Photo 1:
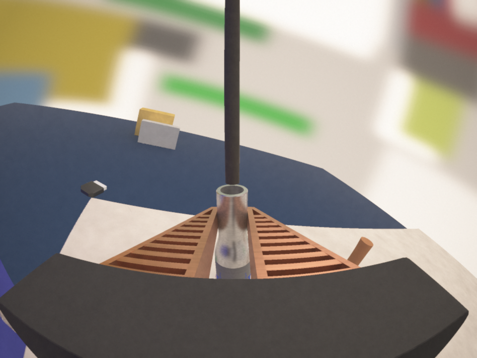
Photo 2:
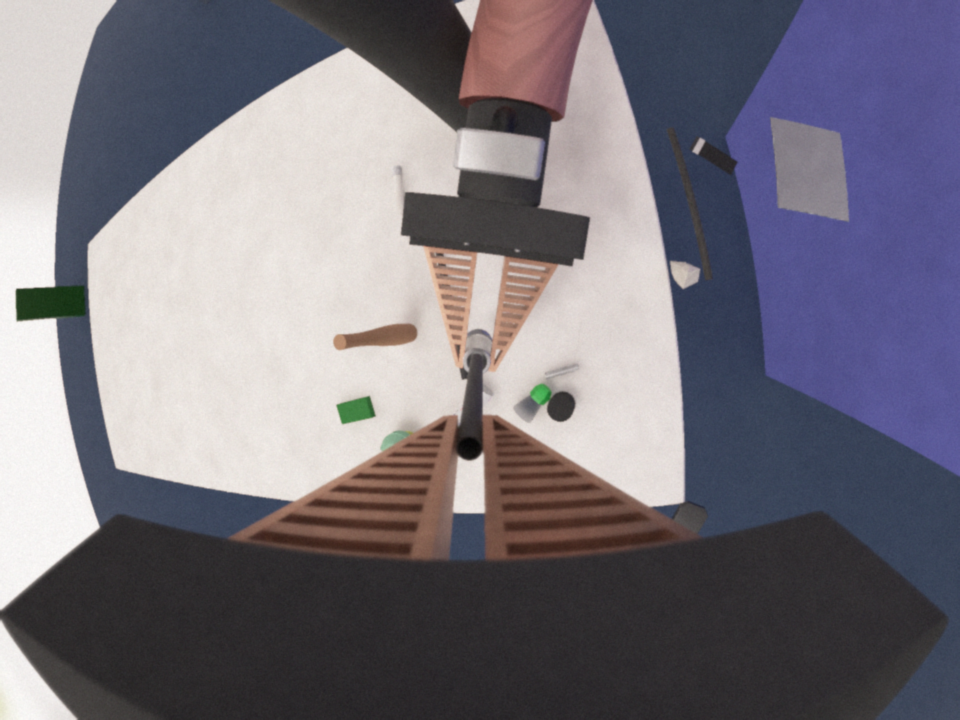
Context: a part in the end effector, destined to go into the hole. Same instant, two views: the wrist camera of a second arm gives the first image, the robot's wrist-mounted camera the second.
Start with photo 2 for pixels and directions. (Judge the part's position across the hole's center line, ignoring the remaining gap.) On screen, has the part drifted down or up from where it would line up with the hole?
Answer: Up

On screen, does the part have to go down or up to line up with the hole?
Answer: Down

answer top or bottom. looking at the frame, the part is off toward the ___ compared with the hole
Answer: top
